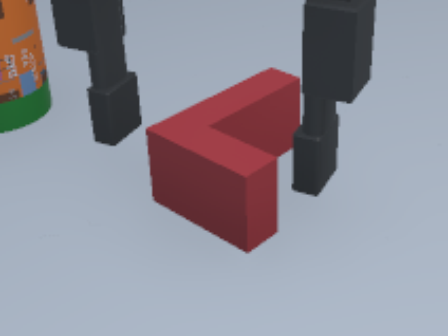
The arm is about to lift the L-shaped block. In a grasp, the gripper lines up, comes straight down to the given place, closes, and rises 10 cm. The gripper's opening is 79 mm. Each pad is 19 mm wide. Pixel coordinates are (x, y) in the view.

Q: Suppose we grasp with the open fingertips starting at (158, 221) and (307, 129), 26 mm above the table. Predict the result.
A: It's held firmly, and lifts cleanly.
